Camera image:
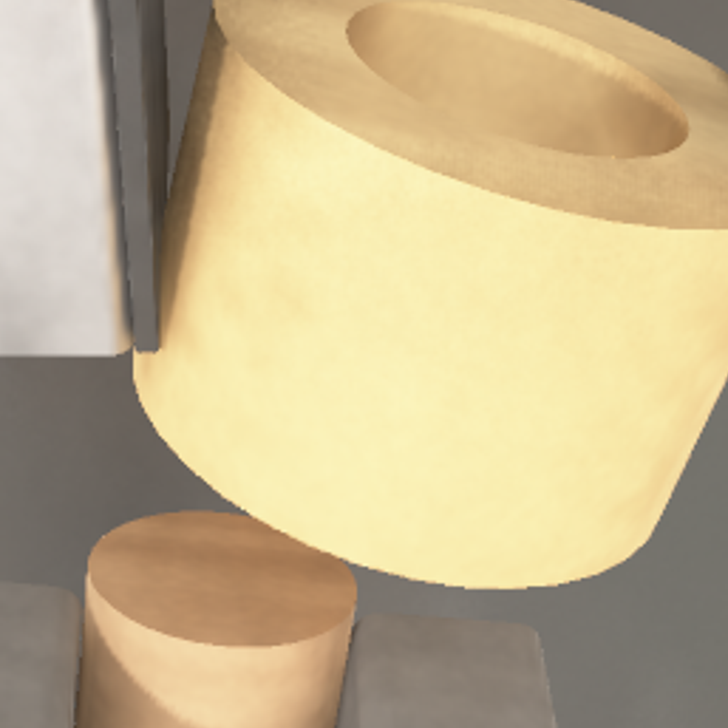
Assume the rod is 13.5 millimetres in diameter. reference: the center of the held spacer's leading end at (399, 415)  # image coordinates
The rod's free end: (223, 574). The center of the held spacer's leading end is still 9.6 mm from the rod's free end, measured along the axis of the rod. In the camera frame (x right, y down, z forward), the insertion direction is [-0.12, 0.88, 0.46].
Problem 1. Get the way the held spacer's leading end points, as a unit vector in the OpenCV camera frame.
[-0.23, 0.78, 0.58]
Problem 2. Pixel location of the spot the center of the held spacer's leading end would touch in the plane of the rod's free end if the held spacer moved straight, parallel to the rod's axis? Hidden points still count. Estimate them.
(368, 589)
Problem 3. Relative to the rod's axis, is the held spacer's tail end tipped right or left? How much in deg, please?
right, 8 degrees
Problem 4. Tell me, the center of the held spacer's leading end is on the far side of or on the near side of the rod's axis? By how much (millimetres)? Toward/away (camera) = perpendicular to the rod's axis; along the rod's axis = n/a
far side, 0.8 mm
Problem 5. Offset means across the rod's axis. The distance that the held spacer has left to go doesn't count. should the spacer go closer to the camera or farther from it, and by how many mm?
closer to the camera, 0.8 mm
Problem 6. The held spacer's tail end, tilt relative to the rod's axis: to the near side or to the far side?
near side
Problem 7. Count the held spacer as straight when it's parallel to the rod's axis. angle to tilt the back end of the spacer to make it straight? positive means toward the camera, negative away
-8°
